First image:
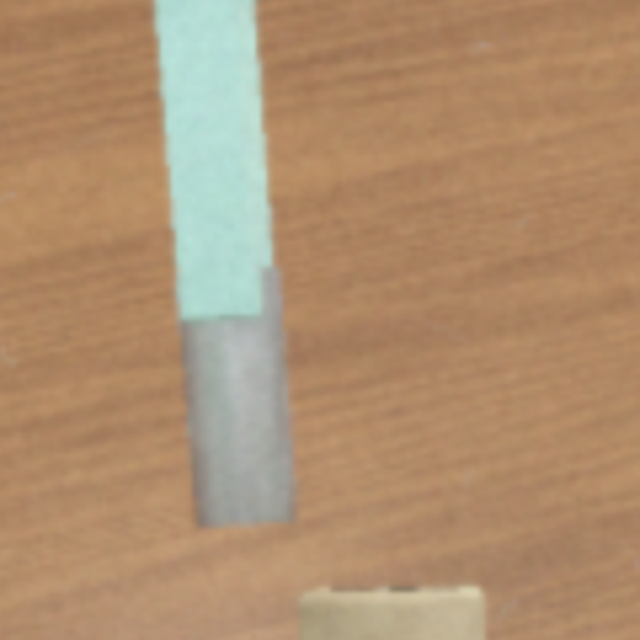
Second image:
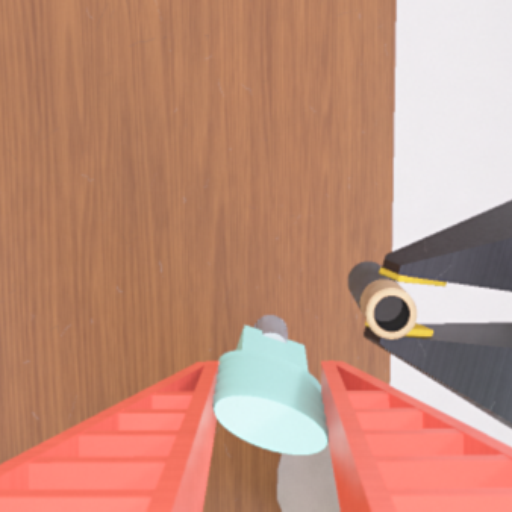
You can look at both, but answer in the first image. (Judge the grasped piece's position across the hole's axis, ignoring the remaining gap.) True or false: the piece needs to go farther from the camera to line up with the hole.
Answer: False

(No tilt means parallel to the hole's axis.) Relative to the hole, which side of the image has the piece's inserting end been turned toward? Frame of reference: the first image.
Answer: Right

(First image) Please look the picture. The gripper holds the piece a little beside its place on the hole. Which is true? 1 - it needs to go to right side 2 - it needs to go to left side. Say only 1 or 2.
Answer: 1

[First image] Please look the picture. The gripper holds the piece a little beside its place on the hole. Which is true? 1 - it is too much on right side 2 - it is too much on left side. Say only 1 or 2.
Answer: 2

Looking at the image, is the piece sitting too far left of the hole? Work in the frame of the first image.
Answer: Yes
